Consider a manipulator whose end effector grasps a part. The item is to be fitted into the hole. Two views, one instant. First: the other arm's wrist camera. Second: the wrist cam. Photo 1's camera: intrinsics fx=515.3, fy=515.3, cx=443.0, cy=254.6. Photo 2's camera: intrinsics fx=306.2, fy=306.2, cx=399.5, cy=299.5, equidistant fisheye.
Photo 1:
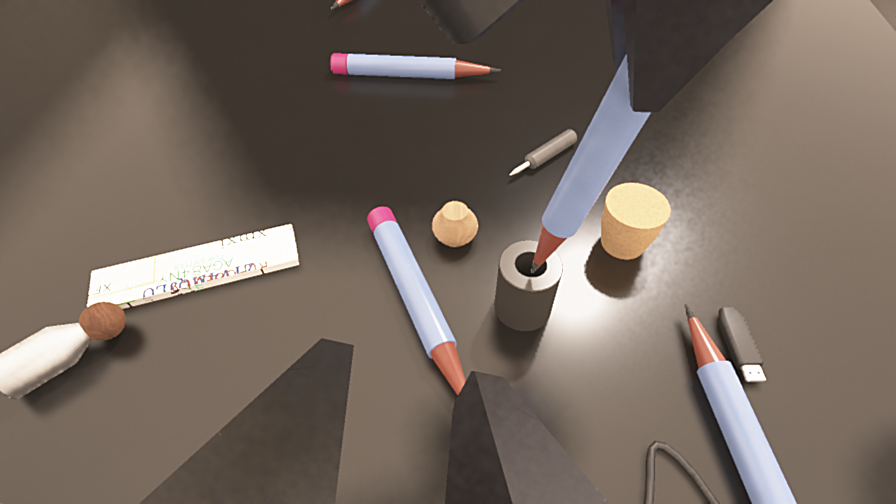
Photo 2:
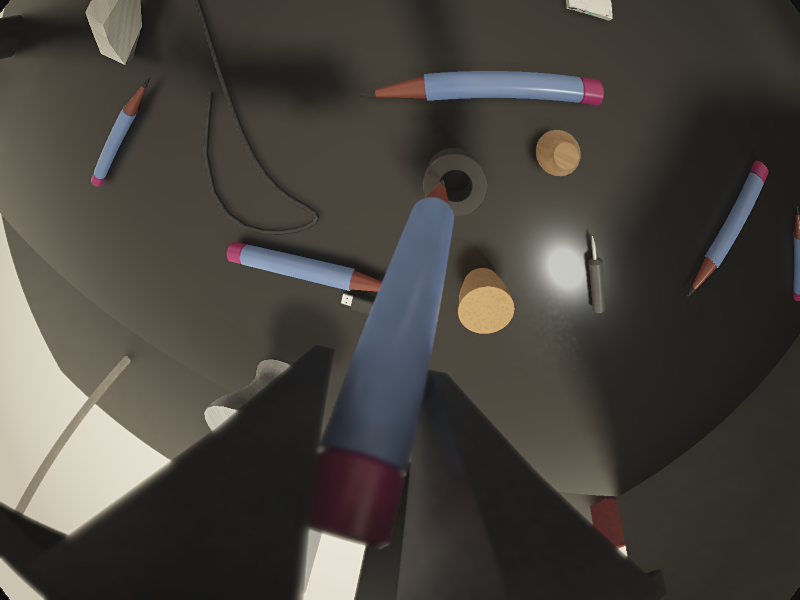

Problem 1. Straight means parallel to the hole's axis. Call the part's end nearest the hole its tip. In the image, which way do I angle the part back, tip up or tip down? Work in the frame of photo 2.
Tip down
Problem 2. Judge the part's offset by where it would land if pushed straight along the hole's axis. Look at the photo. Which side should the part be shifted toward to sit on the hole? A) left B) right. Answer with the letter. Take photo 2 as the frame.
B
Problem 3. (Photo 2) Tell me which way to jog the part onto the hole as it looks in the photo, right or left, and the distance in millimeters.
Right, 6 millimeters
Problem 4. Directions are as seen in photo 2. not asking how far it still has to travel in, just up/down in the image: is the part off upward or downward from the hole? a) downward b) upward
b
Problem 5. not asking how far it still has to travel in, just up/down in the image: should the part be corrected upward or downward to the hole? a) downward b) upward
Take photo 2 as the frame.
a
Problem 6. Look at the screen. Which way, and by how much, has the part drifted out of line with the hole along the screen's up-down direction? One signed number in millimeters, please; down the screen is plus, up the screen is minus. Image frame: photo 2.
-2 mm
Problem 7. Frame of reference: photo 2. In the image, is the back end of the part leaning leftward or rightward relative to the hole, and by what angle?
Leftward, 5°
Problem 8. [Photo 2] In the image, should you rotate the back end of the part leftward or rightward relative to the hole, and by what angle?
Rightward, 5°
